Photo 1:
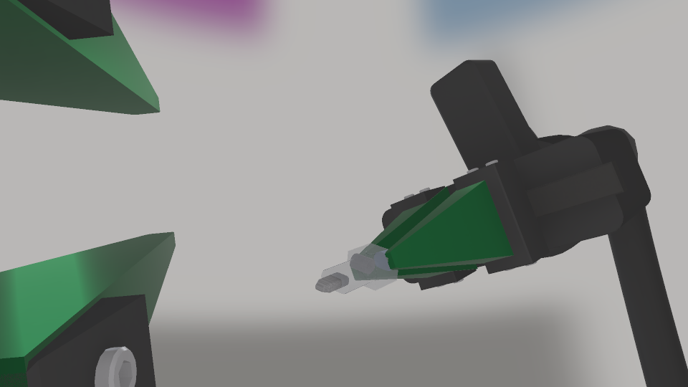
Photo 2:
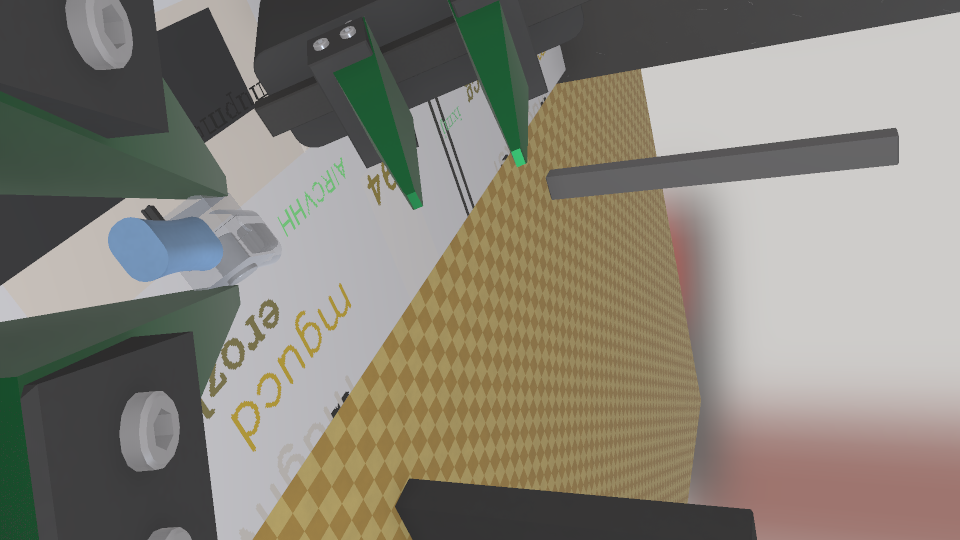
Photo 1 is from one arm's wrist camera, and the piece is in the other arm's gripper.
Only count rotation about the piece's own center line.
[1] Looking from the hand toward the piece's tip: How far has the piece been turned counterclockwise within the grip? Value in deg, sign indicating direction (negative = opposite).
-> 31
